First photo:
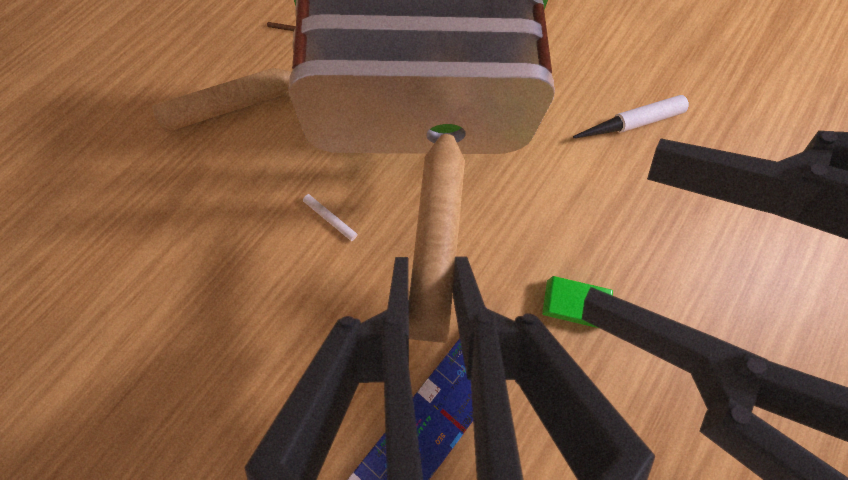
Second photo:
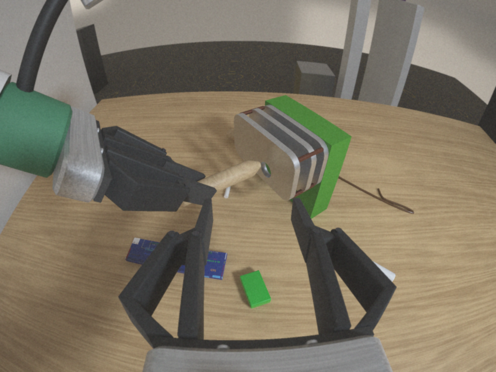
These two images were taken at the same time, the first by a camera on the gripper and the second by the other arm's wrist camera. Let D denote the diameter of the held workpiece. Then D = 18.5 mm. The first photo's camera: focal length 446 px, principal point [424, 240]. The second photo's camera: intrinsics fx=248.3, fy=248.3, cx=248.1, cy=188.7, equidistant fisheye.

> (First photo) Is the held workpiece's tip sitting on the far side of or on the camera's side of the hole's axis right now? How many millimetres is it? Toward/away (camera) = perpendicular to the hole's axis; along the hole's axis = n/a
11.8 mm to the camera's side
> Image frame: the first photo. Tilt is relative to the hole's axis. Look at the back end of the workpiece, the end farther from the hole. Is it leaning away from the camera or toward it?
Away
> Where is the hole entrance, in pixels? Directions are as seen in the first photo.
[446, 134]
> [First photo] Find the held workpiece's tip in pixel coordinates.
[447, 137]
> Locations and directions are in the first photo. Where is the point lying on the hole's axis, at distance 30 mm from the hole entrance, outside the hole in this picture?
[448, 190]
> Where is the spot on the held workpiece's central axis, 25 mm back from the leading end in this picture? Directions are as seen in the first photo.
[441, 188]
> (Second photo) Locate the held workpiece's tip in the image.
[259, 164]
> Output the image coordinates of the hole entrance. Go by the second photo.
[265, 169]
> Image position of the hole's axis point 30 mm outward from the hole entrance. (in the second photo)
[243, 180]
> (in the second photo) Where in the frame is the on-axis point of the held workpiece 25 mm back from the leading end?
[239, 173]
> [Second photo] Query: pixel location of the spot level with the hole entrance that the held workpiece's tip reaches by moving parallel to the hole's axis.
[265, 161]
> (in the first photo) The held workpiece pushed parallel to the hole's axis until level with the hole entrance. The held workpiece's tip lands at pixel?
[446, 121]
